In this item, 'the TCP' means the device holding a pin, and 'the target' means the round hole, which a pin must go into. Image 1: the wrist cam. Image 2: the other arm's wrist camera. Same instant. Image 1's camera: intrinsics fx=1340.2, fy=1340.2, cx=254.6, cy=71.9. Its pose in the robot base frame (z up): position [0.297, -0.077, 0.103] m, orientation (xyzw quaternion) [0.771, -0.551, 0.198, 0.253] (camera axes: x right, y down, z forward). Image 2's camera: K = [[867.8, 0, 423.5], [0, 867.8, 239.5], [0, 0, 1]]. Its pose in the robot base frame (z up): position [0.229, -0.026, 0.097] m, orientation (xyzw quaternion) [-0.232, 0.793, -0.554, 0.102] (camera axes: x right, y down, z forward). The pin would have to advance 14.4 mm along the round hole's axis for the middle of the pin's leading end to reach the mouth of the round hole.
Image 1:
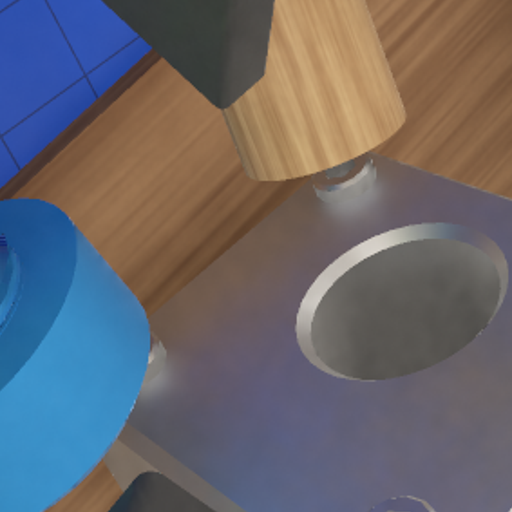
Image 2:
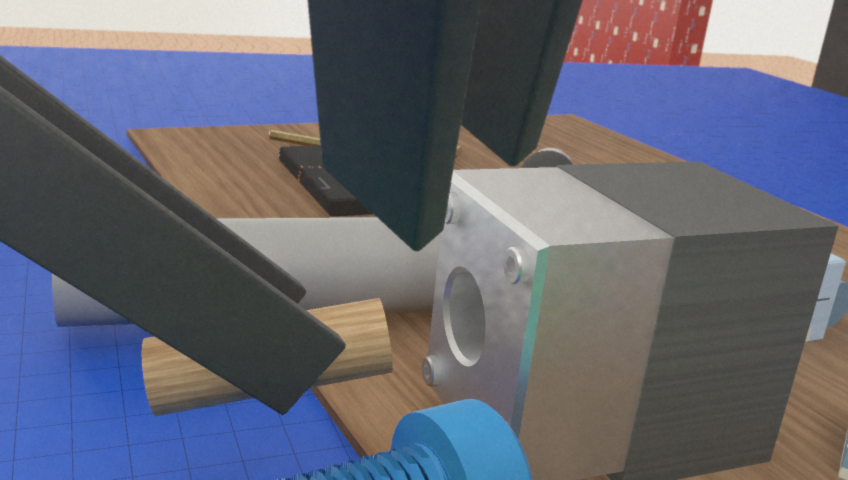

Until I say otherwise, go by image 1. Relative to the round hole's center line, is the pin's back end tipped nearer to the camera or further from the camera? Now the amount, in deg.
further, 14°
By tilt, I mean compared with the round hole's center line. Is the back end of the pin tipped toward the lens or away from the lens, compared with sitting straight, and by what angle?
Away from the lens, 14°
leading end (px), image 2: (385, 335)
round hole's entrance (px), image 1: (399, 297)
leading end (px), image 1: (325, 141)
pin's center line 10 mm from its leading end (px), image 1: (280, 25)
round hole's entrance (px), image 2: (463, 316)
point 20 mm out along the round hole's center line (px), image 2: (359, 326)
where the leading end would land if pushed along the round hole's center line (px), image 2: (458, 327)
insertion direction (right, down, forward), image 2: [0.92, -0.05, 0.38]
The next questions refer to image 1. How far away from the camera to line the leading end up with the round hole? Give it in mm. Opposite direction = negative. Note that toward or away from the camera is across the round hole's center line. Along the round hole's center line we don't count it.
-3
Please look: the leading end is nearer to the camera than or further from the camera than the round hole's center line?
further
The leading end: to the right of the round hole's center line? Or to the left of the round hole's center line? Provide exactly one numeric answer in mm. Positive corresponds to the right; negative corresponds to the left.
0
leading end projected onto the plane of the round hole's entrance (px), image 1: (386, 276)
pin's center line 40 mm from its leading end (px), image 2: (157, 376)
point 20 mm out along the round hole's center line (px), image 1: (311, 102)
